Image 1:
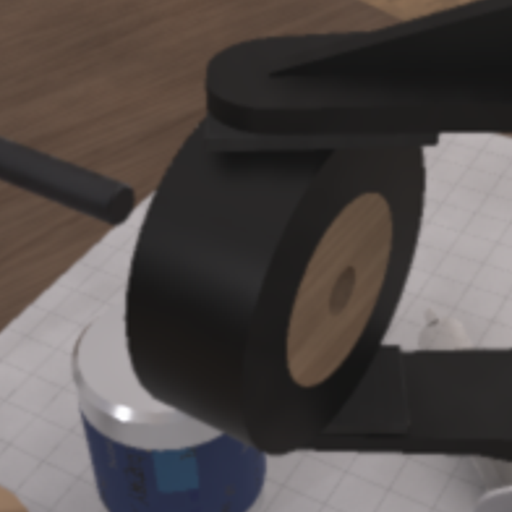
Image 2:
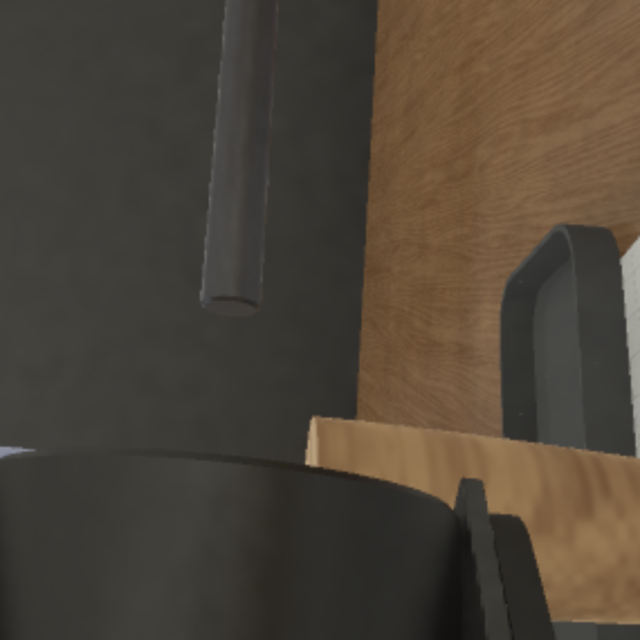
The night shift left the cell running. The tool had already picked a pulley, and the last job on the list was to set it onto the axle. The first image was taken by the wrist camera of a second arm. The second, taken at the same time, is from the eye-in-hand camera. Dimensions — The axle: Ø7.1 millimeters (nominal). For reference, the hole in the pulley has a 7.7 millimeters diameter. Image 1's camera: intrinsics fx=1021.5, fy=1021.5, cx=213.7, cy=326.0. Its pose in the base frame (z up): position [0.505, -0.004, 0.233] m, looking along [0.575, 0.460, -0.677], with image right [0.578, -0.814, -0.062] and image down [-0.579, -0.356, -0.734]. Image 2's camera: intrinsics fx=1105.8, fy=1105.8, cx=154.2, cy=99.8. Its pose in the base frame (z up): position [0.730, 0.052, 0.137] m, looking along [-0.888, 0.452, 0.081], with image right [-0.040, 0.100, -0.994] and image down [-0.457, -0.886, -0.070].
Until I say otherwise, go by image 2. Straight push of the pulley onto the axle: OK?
Yes. It's lined up and straight, so slide it straight on.
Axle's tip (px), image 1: [122, 205]
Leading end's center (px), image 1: [229, 247]
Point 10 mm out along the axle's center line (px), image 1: [172, 225]
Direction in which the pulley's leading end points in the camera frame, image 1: [-0.81, -0.36, 0.46]
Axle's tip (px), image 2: [230, 308]
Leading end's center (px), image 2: [217, 493]
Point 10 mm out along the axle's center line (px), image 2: [224, 393]
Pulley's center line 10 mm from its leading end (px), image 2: [210, 592]
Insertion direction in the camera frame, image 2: [0.10, -0.89, 0.45]
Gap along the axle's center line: 0.021 m
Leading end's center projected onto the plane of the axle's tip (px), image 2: [230, 308]
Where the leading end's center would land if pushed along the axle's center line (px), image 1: [122, 205]
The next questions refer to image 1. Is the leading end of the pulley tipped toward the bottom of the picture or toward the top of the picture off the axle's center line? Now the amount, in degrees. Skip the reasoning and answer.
0°
